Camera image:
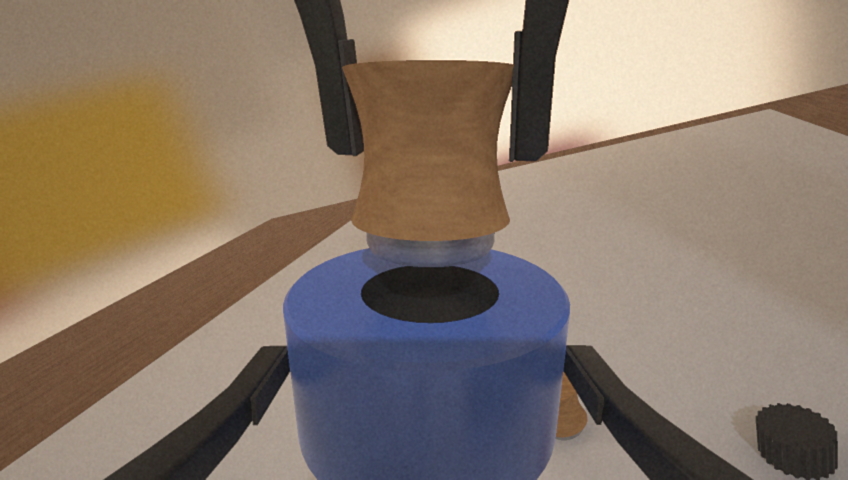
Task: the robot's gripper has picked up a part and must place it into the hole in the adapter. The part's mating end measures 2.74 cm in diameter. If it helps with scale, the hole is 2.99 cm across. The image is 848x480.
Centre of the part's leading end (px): (430, 245)
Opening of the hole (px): (429, 289)
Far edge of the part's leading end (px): (430, 228)
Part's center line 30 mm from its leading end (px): (430, 100)
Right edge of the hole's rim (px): (498, 289)
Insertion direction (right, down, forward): [0.00, 0.95, 0.31]
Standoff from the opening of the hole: 0.0091 m
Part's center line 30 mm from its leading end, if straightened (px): (430, 100)
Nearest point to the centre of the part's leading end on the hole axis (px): (429, 249)
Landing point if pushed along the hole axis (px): (430, 283)
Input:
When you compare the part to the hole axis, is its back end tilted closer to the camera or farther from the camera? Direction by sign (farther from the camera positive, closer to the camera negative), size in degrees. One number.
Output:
0
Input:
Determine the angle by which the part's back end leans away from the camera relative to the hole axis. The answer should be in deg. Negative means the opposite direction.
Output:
0
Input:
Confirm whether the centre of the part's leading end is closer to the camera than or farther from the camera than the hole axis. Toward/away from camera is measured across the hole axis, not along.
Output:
Farther
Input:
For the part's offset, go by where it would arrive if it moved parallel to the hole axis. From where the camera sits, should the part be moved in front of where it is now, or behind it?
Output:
in front
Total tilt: 0°
